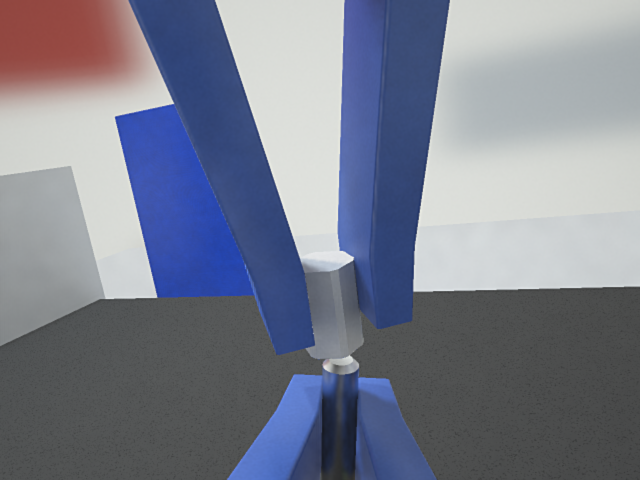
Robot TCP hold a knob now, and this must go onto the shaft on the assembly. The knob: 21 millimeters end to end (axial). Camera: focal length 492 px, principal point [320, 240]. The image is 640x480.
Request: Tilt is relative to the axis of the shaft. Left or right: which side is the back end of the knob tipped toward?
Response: Left
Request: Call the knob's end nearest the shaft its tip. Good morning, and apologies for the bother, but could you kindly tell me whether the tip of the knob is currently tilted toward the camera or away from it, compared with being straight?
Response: Away
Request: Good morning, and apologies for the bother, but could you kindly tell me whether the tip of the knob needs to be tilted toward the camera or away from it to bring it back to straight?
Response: Toward
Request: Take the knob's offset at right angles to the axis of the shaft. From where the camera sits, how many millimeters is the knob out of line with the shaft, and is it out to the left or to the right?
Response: 2 mm, to the left
